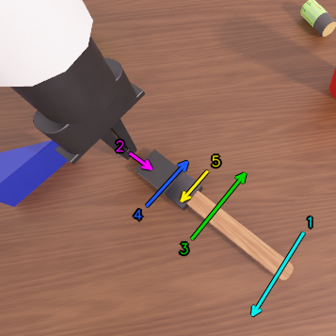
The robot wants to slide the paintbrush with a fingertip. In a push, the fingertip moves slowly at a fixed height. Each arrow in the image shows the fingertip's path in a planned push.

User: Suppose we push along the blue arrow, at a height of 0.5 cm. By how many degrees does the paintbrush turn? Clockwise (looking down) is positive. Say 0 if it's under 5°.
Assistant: 26
